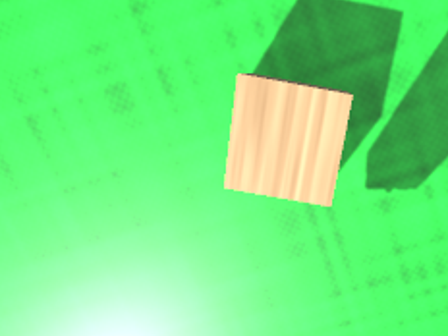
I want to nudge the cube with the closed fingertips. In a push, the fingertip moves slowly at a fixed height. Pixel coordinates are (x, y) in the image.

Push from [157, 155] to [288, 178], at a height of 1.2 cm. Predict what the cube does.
It slides, and turns counterclockwise by about 50° (seen from above).

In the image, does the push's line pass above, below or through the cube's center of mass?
Below it

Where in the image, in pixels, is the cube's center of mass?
[289, 136]
